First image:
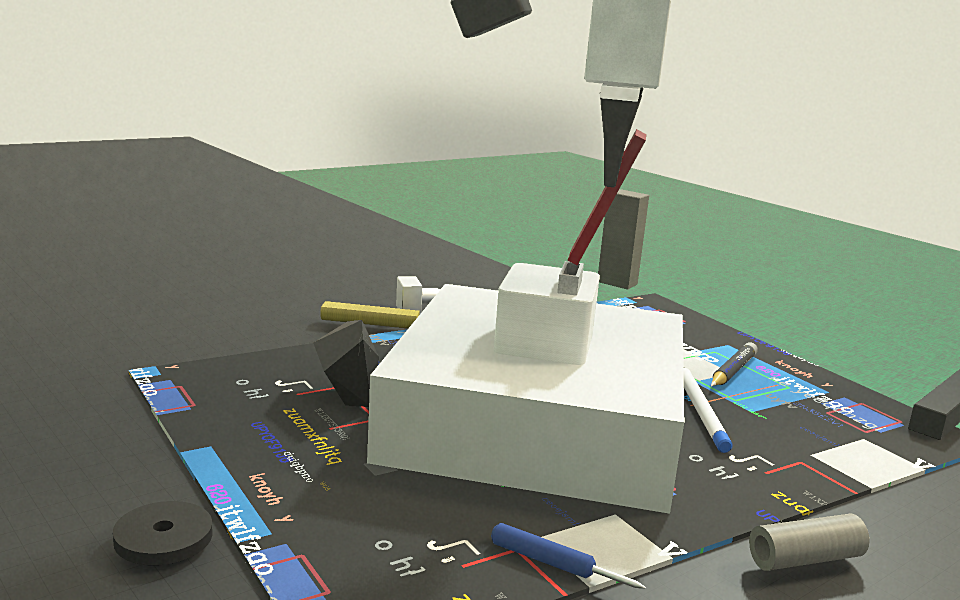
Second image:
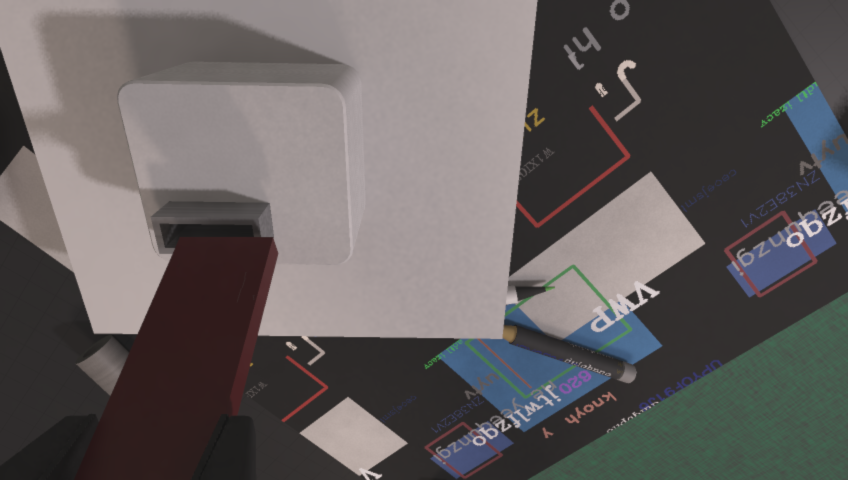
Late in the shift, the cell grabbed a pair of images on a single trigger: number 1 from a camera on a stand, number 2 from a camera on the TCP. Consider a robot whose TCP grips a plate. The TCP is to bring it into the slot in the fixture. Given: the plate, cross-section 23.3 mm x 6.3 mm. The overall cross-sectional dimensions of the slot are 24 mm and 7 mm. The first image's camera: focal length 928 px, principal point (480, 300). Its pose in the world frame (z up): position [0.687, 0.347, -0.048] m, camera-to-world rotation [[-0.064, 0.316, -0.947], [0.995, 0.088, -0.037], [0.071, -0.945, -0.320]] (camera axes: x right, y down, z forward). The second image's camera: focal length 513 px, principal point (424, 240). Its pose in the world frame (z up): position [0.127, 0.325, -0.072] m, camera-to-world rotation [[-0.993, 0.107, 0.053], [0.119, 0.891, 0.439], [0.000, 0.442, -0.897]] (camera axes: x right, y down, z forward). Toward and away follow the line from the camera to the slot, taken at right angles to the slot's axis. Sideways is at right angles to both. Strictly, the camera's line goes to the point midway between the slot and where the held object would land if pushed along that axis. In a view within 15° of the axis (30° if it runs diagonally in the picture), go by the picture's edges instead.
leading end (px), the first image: (574, 257)
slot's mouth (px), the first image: (571, 268)
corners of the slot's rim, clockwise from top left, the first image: (567, 262), (580, 263), (575, 275), (563, 273)
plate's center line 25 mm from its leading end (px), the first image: (595, 219)
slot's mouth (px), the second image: (208, 236)
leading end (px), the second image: (230, 244)
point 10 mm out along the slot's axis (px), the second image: (192, 254)
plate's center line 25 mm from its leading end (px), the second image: (201, 328)
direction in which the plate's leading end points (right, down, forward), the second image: [0.00, -0.74, 0.67]
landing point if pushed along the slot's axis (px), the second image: (236, 237)
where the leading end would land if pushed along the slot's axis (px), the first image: (573, 265)

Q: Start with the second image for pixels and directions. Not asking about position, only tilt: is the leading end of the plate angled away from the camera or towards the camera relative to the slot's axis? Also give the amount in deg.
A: 16.4° towards

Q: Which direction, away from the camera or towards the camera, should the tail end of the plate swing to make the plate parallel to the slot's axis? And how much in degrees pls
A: 16.4° towards

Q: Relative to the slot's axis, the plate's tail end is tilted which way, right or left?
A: right

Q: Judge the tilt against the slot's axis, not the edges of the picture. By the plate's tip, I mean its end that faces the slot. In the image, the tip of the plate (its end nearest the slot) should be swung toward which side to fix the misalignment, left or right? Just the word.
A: right
